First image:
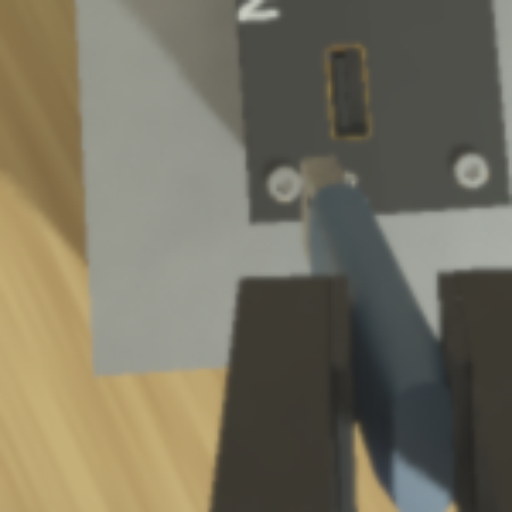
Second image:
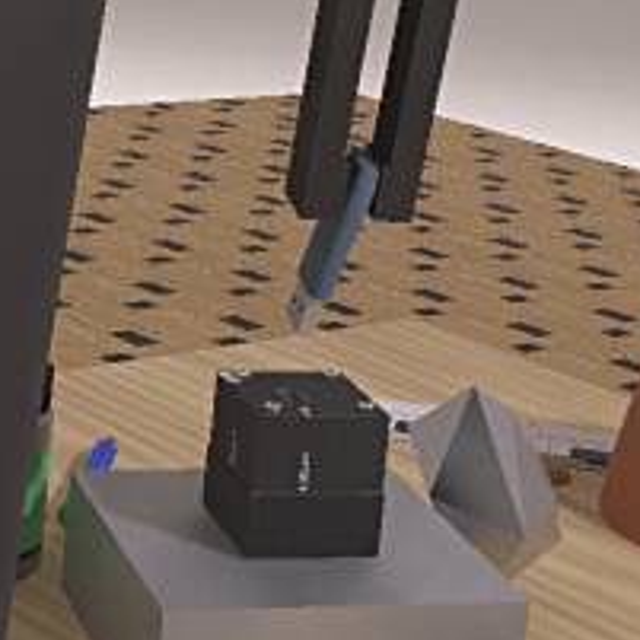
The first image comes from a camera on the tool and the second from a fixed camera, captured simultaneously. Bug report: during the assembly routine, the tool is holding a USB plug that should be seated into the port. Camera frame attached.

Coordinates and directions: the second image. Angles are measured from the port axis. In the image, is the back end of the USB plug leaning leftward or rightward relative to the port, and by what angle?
Rightward, 15.0°
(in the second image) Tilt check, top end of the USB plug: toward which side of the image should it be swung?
Left
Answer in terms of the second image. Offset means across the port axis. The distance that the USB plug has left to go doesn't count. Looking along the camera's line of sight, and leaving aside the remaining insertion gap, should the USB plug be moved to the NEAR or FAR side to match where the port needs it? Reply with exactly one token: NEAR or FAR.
FAR
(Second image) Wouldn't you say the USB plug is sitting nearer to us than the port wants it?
Yes
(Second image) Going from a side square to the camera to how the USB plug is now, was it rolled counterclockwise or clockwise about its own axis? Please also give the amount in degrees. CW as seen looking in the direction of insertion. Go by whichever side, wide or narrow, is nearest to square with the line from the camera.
Hard to tell from this view: somewhere between 18.0 degrees counterclockwise and 52.0 degrees counterclockwise. A closer look or another angle would help.
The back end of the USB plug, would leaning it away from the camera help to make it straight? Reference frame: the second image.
Yes
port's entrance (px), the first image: [348, 92]
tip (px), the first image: [318, 202]
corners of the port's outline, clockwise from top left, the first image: [327, 49], [361, 47], [368, 135], [334, 138]
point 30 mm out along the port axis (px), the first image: [348, 126]
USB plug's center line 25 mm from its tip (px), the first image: [361, 303]
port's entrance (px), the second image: [293, 395]
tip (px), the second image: [297, 324]
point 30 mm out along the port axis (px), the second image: [303, 290]
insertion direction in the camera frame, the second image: [-0.08, 0.98, 0.18]
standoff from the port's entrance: 23.5 mm
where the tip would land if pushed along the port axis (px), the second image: [289, 407]
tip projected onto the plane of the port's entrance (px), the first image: [322, 166]
